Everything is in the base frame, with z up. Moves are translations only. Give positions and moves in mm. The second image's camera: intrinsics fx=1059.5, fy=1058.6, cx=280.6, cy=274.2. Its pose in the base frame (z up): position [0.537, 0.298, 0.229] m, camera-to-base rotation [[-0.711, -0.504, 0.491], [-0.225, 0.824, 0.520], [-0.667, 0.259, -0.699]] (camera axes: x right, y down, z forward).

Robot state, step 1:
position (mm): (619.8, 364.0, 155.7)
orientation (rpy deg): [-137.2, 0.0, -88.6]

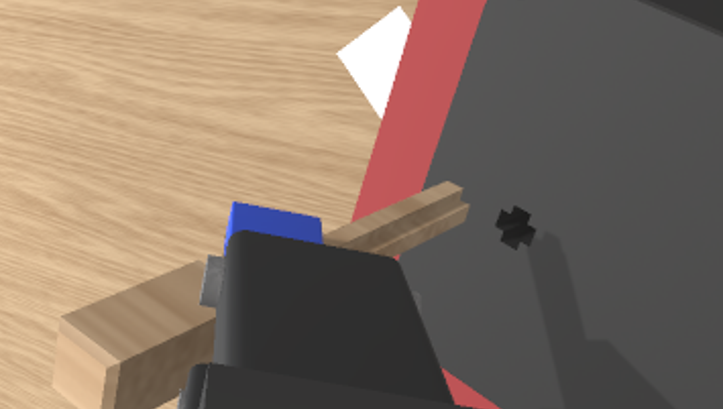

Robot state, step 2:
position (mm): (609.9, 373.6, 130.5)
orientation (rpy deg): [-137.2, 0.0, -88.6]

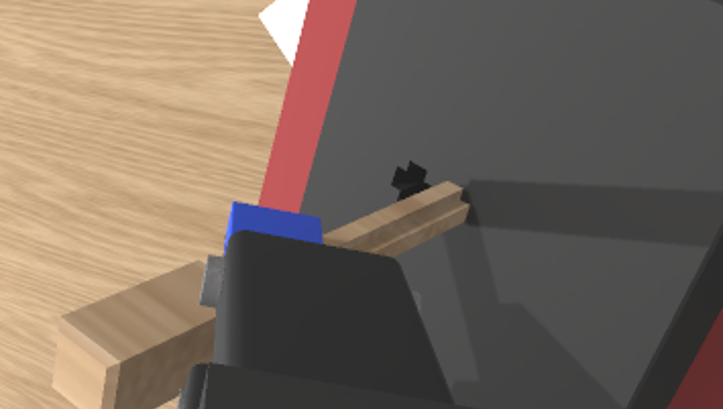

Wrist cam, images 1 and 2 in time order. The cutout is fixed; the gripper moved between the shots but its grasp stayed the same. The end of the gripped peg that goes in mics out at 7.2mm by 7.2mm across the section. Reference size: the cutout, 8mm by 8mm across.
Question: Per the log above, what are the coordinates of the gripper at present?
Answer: (609.9, 373.6, 130.5)

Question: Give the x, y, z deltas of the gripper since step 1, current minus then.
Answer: (-9.9, 9.6, -25.2)
